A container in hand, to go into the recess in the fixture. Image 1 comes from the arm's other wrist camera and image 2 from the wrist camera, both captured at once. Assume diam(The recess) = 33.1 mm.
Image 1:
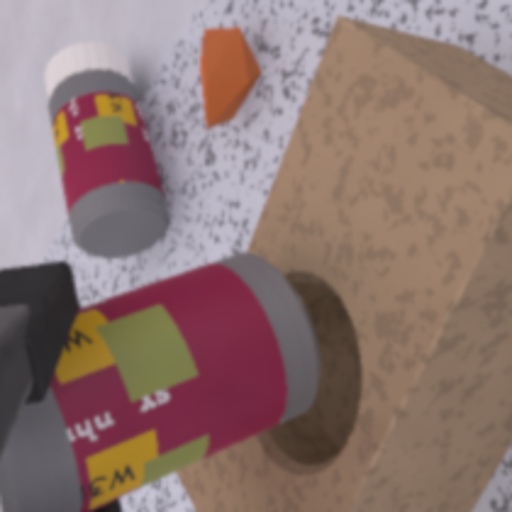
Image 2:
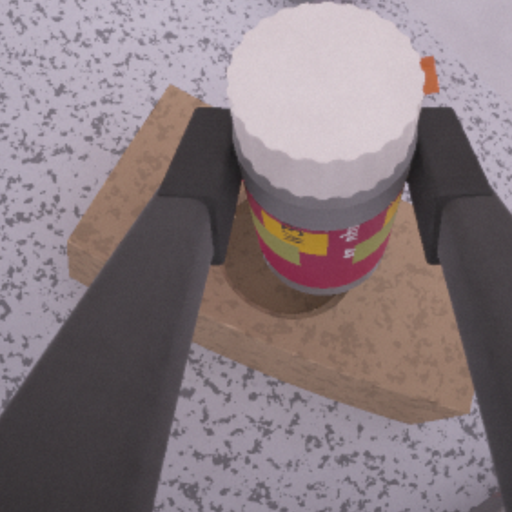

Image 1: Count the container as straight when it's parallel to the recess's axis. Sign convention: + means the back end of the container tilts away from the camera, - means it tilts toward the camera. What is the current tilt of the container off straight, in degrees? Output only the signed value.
+5
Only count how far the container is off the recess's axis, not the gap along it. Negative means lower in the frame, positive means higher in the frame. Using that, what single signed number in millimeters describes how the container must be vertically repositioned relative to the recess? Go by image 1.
-7.5 mm
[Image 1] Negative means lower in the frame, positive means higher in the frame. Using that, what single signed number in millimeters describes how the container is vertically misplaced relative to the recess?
+7.5 mm
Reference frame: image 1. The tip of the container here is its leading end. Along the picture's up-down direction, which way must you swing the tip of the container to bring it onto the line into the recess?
Downward
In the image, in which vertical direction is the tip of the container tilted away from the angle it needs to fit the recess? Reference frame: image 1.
Up
